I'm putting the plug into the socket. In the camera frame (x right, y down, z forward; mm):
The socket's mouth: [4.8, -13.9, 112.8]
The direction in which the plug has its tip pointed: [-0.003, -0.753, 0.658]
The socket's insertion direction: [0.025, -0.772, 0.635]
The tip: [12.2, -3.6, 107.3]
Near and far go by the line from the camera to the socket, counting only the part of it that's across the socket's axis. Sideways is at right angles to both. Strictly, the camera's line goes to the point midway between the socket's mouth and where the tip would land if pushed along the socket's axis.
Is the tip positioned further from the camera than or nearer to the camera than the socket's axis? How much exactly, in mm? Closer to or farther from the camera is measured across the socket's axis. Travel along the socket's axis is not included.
Further, 2.9 mm
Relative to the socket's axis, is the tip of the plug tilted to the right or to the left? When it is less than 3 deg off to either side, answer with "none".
none
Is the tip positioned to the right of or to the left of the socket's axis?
Right
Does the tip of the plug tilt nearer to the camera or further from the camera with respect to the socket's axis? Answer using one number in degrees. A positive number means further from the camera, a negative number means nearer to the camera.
1.6
